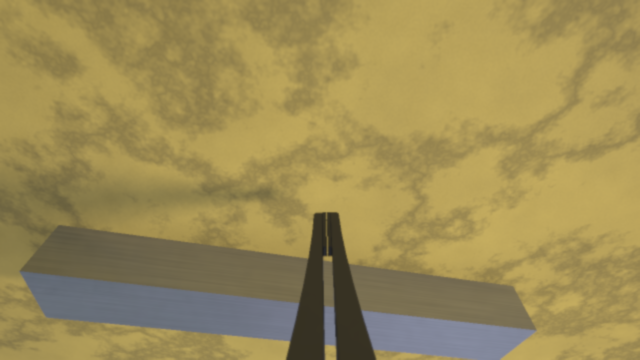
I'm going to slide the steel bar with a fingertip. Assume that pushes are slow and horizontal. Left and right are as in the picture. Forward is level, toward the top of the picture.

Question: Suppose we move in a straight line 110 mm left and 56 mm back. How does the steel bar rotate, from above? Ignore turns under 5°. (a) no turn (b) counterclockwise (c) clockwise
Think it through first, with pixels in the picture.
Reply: The push goes from (326, 216) to (114, 293).
In the picture, it goes mostly left.
The center of mass is at (300, 300).
The push's line passes above the center of mass.
Pushing left, above the center of mass, turns it counterclockwise.
Answer: b
